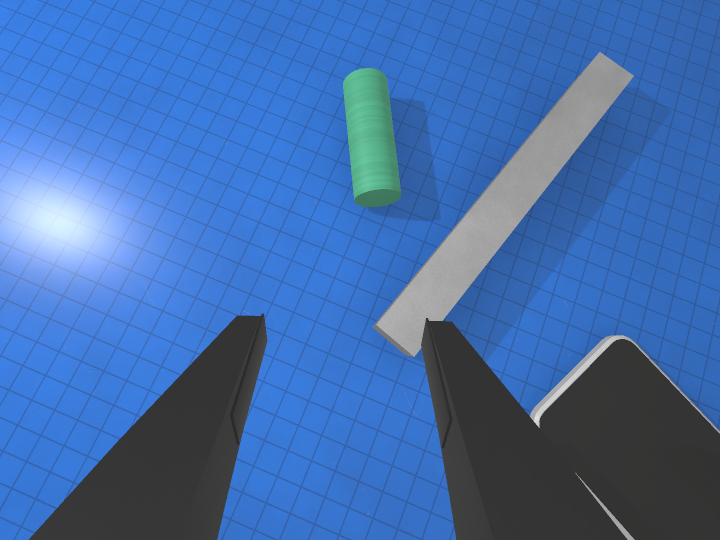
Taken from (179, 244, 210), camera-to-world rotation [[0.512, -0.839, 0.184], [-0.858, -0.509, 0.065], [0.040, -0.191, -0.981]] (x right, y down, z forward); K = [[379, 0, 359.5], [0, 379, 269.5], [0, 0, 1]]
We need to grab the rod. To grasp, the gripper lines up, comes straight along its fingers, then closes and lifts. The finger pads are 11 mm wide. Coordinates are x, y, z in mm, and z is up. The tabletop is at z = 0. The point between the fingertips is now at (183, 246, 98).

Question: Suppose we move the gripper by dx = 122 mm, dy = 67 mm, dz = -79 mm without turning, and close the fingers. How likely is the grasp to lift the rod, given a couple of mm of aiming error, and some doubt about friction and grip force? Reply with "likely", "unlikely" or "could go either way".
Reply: likely

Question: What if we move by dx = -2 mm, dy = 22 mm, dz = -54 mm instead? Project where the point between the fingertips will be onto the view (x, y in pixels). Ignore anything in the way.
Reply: (299, 310)

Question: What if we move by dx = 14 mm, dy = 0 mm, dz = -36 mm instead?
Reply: (362, 302)

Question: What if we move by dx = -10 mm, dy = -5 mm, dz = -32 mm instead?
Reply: (342, 362)

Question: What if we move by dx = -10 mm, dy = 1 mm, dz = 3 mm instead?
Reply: (321, 358)
